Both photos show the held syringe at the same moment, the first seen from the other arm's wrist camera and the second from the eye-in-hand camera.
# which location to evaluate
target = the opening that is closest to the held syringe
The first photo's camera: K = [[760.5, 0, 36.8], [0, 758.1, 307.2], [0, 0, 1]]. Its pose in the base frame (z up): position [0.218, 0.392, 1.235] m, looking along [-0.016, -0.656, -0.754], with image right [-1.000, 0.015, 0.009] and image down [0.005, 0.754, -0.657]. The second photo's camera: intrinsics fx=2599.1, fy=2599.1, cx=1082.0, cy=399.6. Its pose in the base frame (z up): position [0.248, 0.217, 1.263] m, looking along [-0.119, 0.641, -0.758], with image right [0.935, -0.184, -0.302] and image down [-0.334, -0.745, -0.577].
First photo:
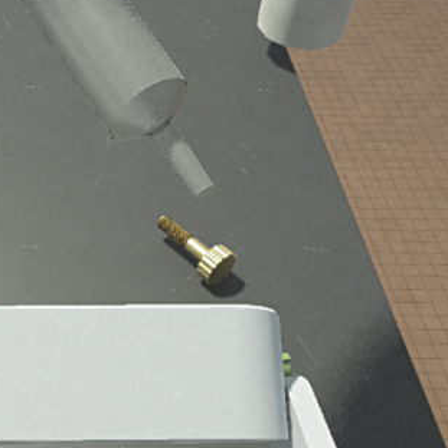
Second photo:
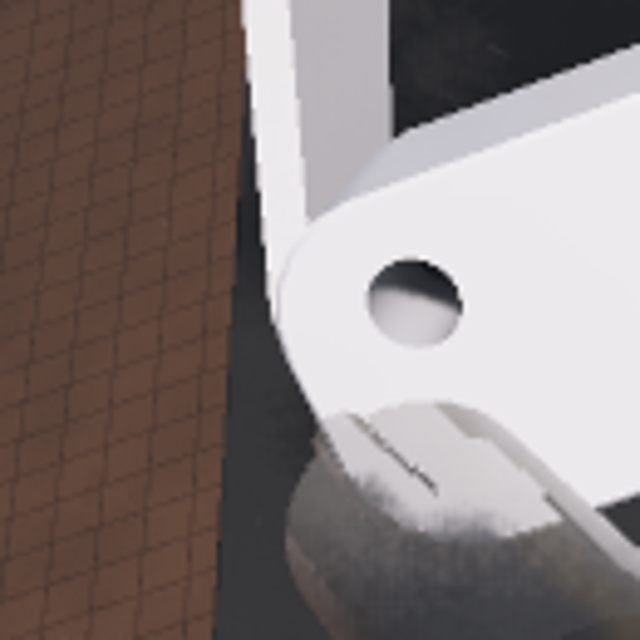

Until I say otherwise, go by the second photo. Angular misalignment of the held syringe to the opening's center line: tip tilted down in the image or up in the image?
down
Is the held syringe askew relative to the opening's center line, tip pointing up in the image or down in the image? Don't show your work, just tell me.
down
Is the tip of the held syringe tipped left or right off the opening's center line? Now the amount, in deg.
left, 29°
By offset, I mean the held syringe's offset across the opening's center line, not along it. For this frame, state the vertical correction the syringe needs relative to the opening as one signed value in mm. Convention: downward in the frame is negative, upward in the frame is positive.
+2 mm
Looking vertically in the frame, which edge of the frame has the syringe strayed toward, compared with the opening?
The bottom edge
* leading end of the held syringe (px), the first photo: [204, 193]
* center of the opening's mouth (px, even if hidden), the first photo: [209, 315]
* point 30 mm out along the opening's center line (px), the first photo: [197, 101]
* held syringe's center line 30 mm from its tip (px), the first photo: [95, 33]
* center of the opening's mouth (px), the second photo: [414, 303]
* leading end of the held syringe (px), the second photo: [342, 439]
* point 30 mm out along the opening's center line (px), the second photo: [276, 504]
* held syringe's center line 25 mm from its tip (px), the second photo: [479, 594]
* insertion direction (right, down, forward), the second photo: [-0.01, -0.36, 0.93]
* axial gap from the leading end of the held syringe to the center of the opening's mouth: 17 mm
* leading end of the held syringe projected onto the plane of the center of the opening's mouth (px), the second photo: [415, 330]
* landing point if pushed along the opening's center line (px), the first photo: [211, 317]
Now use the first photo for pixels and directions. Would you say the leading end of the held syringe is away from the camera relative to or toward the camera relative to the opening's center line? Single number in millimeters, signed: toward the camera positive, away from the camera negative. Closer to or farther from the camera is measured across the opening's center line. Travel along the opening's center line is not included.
-2
